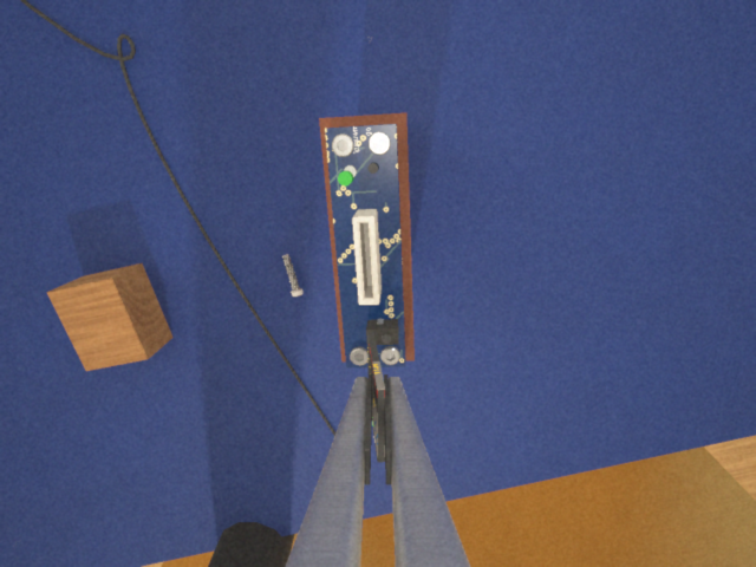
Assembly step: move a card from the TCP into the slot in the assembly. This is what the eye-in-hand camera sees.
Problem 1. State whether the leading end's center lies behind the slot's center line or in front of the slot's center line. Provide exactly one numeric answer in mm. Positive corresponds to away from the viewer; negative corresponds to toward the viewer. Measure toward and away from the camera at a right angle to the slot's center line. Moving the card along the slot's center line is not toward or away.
33.8

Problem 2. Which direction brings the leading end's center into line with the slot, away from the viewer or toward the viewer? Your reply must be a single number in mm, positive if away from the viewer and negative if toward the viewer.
-33.8

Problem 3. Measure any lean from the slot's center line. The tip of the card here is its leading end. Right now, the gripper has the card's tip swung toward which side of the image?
Left

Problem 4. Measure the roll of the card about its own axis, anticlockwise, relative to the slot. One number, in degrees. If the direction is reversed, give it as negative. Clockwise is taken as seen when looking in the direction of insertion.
-3

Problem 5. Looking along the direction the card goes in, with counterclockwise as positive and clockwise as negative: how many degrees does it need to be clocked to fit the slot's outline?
3°

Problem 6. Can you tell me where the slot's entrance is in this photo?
(366, 262)

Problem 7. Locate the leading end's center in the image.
(370, 363)

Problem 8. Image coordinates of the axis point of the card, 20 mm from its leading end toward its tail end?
(376, 399)

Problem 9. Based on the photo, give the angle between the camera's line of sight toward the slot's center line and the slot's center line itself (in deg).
17°

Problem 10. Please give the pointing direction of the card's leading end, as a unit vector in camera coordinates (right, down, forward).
[-0.10, -0.36, 0.93]

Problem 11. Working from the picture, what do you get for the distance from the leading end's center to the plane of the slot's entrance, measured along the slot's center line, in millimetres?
2.0 mm

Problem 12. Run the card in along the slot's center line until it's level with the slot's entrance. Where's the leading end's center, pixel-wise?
(371, 360)

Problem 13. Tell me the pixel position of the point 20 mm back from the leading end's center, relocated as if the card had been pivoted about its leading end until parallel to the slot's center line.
(366, 397)
